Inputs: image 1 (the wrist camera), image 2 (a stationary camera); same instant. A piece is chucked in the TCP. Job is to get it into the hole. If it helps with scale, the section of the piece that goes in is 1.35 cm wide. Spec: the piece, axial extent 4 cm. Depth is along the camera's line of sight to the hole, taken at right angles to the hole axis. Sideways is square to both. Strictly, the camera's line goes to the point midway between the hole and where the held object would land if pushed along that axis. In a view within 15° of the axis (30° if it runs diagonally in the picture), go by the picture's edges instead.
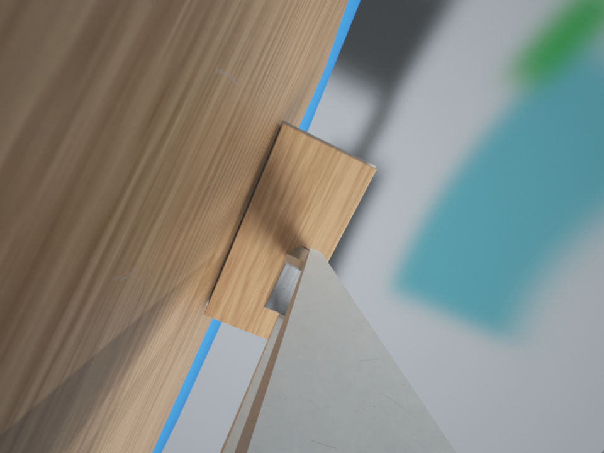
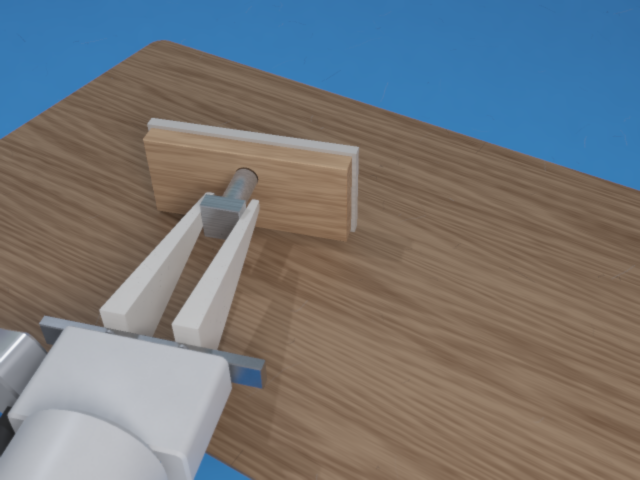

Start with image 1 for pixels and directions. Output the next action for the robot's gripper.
It's lined up and straight, so slide it straight in.
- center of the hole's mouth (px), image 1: [299, 257]
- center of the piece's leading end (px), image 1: [299, 258]
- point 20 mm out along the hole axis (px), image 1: [299, 273]
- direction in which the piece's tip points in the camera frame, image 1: [0.00, -0.26, 0.97]
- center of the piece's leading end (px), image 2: [245, 178]
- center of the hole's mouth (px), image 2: [246, 177]
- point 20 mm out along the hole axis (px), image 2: [234, 199]
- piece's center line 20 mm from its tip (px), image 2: [234, 200]
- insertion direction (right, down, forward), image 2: [0.25, -0.66, 0.71]
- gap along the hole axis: 1.4 mm
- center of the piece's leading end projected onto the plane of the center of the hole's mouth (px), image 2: [246, 177]
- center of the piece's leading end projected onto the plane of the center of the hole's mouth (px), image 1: [299, 257]
